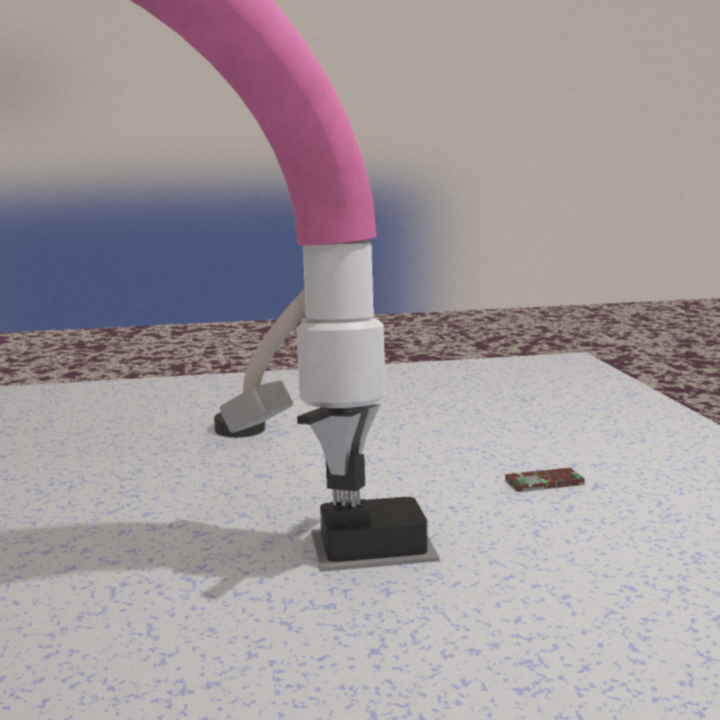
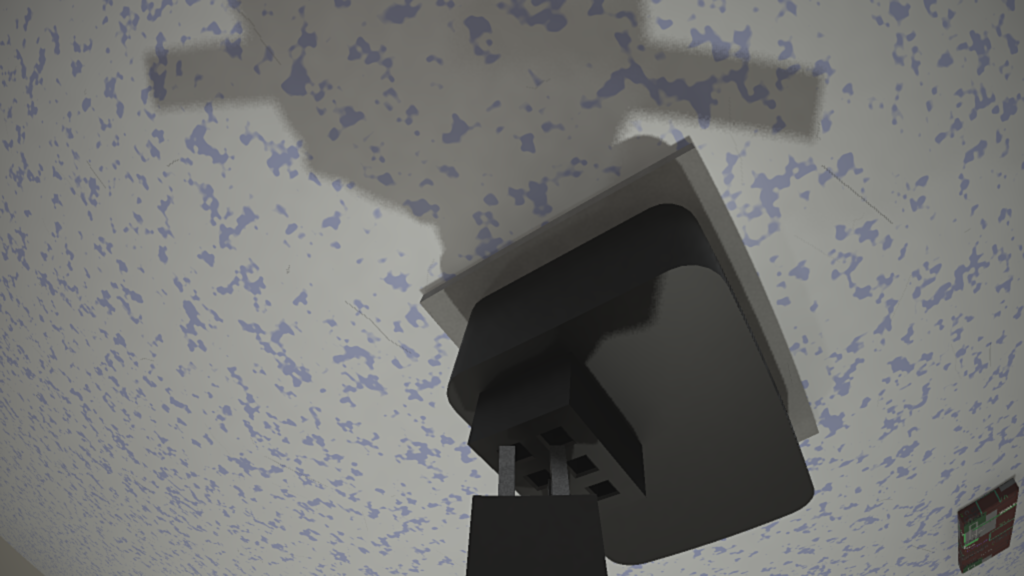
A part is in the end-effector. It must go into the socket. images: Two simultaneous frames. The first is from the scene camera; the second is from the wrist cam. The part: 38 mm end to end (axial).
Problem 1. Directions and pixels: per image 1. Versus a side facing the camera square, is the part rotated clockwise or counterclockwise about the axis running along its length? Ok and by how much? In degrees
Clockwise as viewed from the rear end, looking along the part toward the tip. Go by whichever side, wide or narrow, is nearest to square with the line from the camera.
clockwise, 26°

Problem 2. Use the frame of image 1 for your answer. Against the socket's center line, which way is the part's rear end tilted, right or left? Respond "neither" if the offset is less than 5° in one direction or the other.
neither

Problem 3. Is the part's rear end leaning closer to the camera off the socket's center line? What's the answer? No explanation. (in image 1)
no

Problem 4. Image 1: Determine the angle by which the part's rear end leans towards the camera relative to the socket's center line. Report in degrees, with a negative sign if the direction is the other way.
-7

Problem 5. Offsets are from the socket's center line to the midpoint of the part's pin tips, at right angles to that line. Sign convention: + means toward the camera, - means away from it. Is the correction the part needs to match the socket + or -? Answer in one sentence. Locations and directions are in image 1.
The correction is -.

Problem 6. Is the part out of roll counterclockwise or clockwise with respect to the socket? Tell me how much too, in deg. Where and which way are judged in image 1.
clockwise, 34°

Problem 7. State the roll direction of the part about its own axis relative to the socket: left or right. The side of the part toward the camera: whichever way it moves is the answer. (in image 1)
left

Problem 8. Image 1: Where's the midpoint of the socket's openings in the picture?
(349, 505)

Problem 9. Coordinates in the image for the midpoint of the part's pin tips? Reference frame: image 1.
(346, 504)

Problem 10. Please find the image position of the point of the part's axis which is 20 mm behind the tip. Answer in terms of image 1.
(345, 478)

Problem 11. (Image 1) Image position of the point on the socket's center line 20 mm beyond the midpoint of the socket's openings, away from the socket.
(349, 480)

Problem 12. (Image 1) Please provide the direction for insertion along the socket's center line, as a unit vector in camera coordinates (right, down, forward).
[0.01, 0.97, 0.24]

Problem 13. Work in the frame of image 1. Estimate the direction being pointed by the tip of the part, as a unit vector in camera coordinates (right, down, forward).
[0.03, 0.99, 0.12]

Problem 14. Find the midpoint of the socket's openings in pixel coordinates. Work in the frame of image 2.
(560, 473)

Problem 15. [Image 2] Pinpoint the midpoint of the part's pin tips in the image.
(531, 483)

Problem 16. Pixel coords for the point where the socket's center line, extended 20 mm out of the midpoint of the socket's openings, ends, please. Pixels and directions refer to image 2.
(553, 573)

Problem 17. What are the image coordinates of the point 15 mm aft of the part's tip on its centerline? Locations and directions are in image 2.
(533, 555)

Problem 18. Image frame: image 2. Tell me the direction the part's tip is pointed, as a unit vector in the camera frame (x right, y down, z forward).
[0.01, -0.46, 0.89]

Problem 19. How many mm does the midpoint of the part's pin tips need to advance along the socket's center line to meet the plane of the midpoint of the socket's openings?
2.8 mm

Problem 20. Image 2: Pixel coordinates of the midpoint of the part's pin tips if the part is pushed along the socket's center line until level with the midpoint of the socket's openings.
(532, 471)

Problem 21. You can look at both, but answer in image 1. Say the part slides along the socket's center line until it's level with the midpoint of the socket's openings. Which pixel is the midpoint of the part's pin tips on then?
(346, 507)
